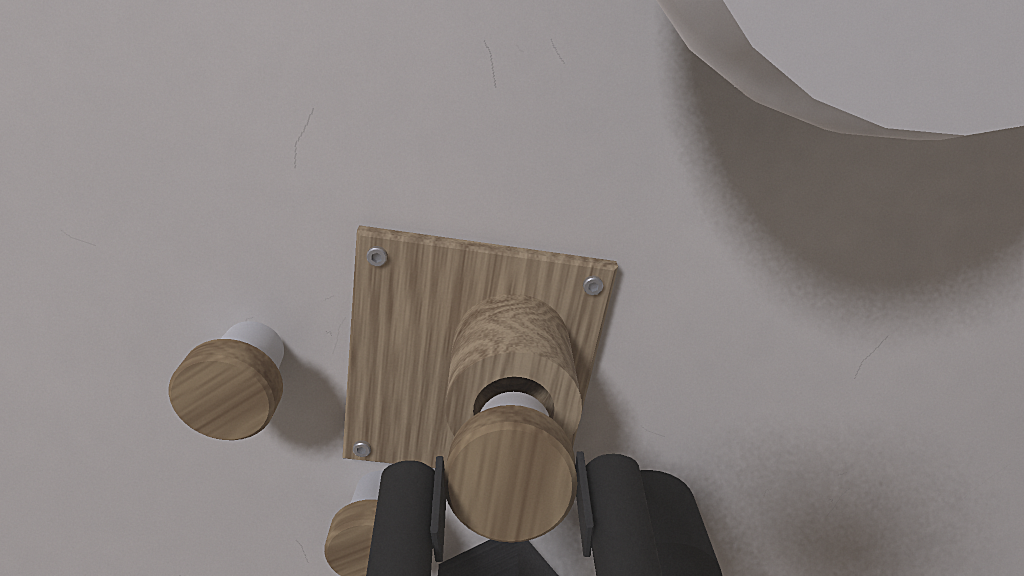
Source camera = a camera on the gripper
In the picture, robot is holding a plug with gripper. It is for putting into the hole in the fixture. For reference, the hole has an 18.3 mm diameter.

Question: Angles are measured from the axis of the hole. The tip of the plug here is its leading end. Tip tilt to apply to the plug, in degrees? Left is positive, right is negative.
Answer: +2.8°
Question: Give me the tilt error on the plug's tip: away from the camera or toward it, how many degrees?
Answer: Away from the camera, 11.9°
